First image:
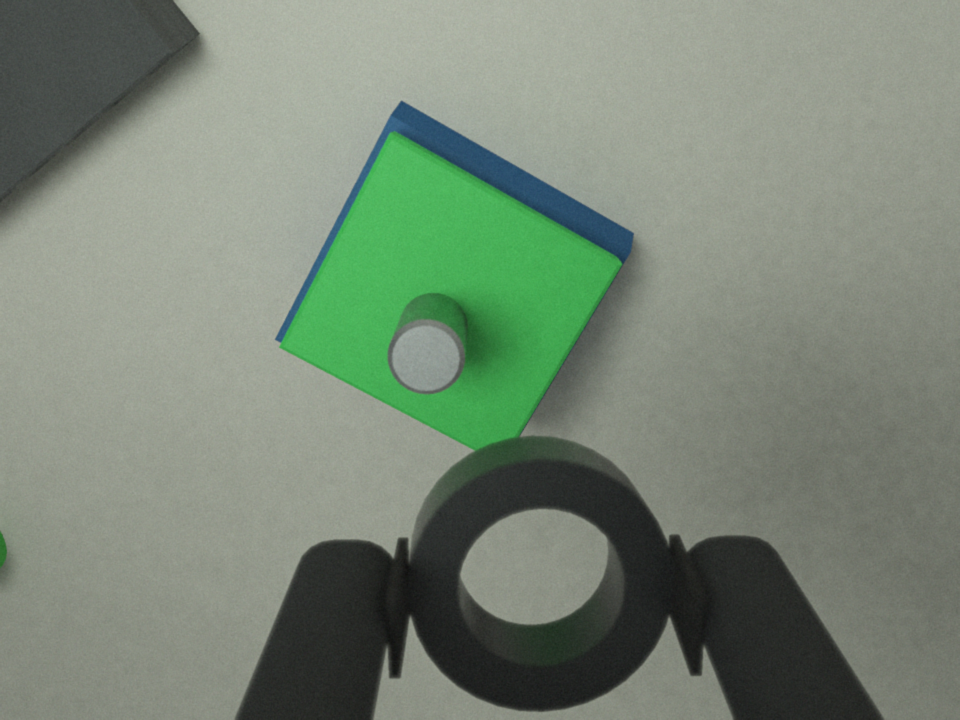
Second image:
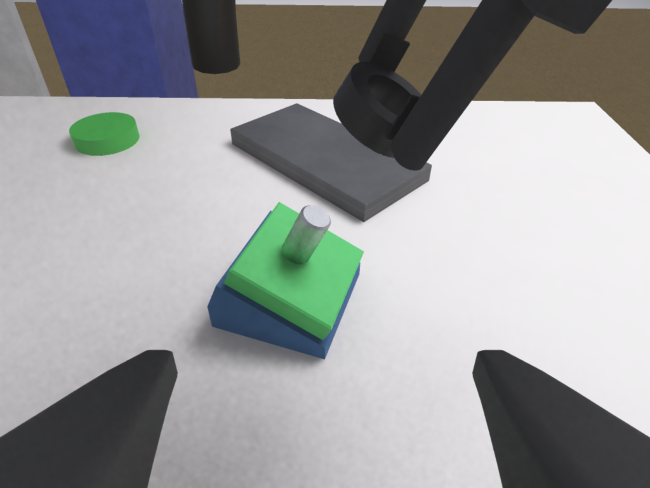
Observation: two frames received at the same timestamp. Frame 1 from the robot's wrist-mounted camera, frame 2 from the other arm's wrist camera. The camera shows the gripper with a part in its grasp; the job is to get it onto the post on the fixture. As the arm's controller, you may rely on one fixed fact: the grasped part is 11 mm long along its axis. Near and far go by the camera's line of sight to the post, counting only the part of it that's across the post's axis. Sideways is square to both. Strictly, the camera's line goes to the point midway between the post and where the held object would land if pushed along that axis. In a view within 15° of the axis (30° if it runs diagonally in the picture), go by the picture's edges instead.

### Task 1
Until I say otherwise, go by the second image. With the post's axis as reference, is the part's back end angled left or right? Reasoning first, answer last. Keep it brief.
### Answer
Leading end at (374, 122)
10 mm back along its center line: (391, 99)
If it were straight, that would be at (389, 97)
The difference has a component of 3.3 px right
At about 3.15 px/mm, that's 3.3 / 3.15 = 1.0 mm
Its back end leans asin(1.0 / 10) = 6° that way, so its leading end points left
So: Right
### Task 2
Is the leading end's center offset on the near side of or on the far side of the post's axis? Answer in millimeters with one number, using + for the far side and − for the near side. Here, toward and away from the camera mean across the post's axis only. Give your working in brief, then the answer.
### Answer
The second image: leading end at (374, 122), post at (316, 215)
The first image: leading end at (532, 553), post at (425, 358)
Let g be the gap along the axis, d the offset away from the second image's camera, and s the offset to the right in the second image
s ≈ 1.2 mm
In the second image it looks 36.4 mm out along the axis: 0.75 g + 0.66 d = 36.4
In the first image it looks 19.5 mm across the axis (right is positive): -0.97 d + 0.26 s = 19.5
Solving: g = 65.9 mm, d = -19.8 mm
So: -19.8
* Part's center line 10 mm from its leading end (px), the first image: (540, 584)
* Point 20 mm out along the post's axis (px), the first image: (418, 388)
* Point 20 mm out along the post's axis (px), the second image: (334, 185)
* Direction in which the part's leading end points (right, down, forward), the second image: [-0.48, 0.56, 0.68]
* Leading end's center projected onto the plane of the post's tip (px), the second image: (303, 243)
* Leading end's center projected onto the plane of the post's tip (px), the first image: (517, 400)
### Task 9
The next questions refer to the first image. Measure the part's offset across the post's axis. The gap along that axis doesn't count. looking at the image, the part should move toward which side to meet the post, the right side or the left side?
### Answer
the left side
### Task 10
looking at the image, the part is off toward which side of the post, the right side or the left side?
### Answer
the right side
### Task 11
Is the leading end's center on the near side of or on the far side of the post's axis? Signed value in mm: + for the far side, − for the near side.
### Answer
7.5
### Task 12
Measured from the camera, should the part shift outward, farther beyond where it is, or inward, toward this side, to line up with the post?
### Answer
Inward
